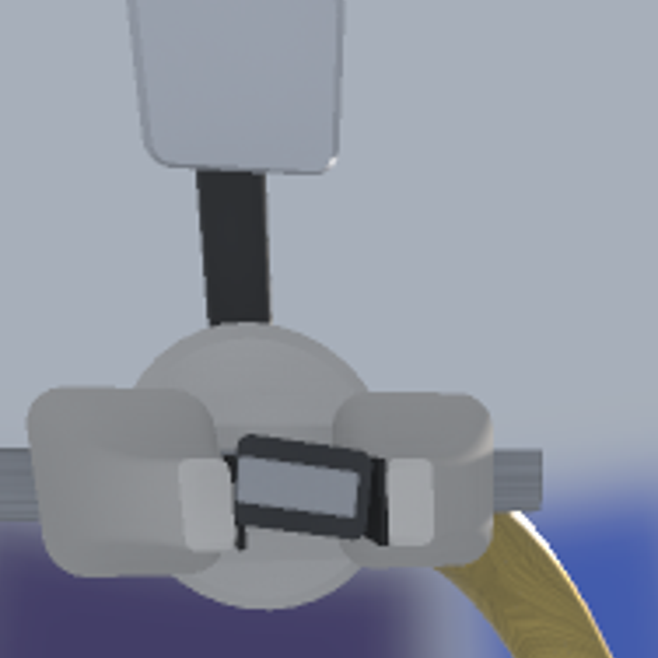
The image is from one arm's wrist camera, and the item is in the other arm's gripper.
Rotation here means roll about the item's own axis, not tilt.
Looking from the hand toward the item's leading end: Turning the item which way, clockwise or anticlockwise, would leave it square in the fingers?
Clockwise
